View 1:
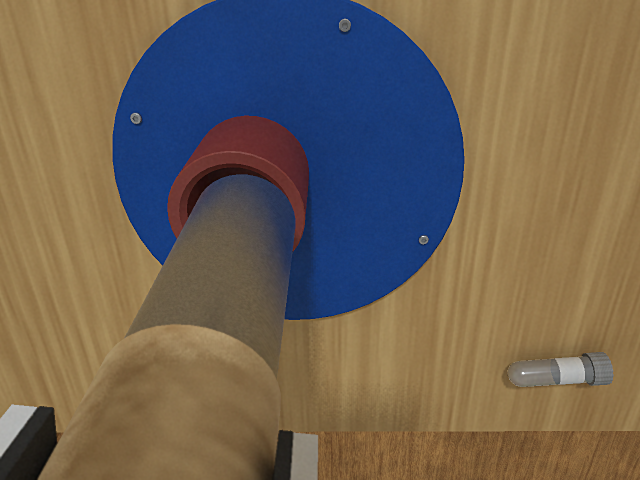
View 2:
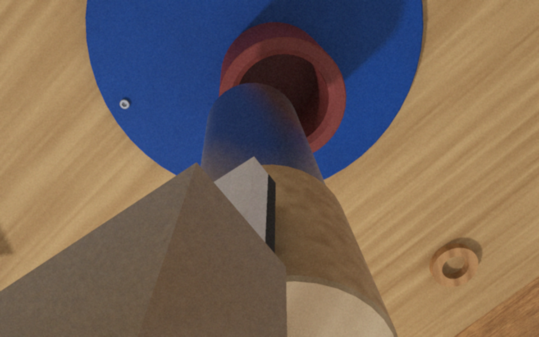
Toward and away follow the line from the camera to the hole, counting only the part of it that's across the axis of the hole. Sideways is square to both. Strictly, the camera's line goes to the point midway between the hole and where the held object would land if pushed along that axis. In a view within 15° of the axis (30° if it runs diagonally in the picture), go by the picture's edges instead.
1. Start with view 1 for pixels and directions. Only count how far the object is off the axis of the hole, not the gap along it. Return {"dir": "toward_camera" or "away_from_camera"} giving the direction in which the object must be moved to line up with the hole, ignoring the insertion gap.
{"dir": "away_from_camera"}
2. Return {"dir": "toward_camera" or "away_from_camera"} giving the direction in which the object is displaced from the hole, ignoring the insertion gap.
{"dir": "toward_camera"}
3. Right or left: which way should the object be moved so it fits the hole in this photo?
left
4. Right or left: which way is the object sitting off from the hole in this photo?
right
